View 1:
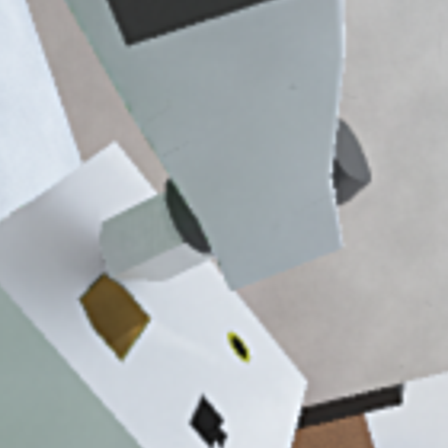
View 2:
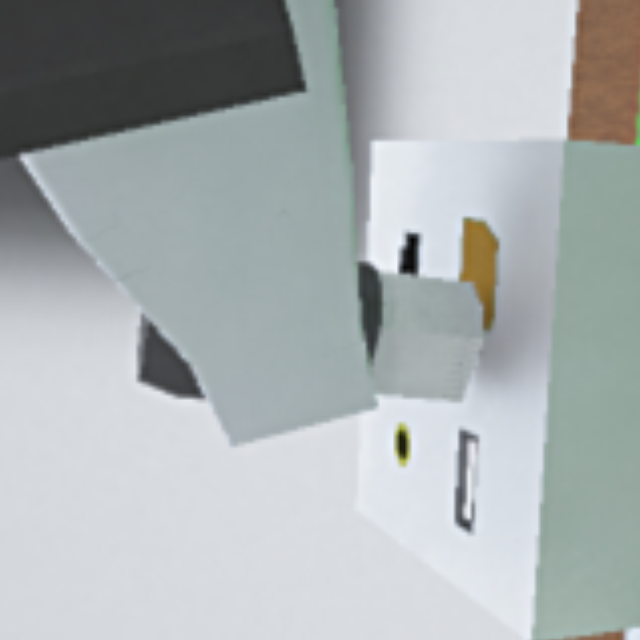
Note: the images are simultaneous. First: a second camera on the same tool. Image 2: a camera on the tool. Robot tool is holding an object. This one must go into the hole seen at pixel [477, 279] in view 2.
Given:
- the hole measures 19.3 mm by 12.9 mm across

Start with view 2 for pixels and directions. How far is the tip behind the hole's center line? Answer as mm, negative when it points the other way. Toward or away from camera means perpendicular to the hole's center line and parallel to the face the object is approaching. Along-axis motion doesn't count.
-6

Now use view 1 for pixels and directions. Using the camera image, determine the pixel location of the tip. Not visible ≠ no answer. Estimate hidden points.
(127, 253)

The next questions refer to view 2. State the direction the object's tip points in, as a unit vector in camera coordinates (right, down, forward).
[0.93, 0.10, 0.36]

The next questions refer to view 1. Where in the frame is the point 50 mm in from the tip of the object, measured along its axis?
(341, 150)

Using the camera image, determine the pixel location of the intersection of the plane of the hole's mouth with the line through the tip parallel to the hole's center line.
(109, 265)

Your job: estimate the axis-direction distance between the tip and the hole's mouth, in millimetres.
5 mm

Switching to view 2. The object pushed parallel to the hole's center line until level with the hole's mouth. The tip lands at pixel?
(491, 349)

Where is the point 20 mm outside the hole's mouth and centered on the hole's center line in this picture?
(368, 277)

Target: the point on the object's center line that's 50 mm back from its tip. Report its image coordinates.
(154, 316)

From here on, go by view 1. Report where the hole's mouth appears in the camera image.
(114, 312)

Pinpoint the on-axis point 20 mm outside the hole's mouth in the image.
(195, 258)

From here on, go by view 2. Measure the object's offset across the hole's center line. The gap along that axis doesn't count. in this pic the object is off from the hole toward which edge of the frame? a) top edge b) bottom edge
b

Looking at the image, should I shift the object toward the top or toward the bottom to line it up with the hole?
Shift it toward the top of the image.

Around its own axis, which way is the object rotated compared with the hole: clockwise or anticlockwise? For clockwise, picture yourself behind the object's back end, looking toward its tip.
clockwise

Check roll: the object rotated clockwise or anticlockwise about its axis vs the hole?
clockwise

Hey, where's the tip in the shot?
(466, 349)

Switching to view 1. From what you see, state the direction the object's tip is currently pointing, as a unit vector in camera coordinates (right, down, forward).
[-0.89, 0.41, 0.20]

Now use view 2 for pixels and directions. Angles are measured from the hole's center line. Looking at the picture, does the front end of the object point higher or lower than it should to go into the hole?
lower

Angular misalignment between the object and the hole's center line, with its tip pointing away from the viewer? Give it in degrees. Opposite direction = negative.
-7

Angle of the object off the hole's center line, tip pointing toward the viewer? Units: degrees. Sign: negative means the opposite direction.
7

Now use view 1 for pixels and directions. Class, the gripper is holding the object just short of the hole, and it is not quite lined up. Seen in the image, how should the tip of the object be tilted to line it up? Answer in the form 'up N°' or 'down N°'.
down 8°

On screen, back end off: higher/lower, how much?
Lower, 8°
